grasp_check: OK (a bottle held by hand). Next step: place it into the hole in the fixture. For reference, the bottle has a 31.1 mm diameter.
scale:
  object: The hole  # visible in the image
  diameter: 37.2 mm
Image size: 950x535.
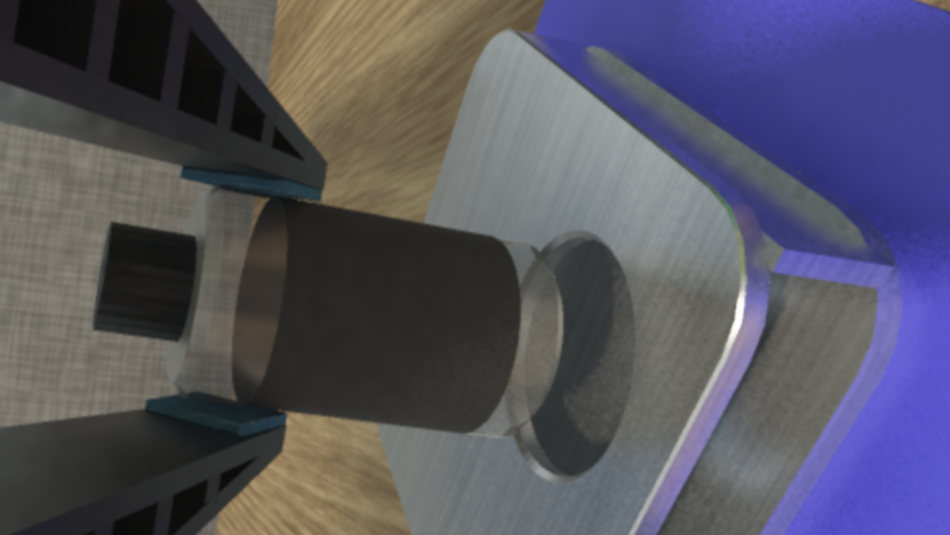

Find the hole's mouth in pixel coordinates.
(561, 354)
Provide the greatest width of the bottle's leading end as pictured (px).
171
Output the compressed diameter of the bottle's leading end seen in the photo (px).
83
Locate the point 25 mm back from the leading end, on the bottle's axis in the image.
(369, 317)
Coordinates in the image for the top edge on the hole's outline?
(573, 236)
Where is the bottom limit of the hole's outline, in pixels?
(548, 474)
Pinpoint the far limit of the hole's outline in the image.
(507, 347)
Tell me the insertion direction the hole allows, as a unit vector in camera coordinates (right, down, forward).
[0.96, 0.13, 0.23]
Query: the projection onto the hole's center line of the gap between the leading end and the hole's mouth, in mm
6
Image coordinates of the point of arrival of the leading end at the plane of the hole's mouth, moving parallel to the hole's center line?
(548, 344)
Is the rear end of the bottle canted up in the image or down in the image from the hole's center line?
Up
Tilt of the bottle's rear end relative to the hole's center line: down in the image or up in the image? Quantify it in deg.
2° up
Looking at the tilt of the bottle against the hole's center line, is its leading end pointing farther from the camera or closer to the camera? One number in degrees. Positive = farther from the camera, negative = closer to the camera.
2
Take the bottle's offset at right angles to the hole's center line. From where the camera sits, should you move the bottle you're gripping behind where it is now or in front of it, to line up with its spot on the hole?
In front
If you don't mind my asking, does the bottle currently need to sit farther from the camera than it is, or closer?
closer
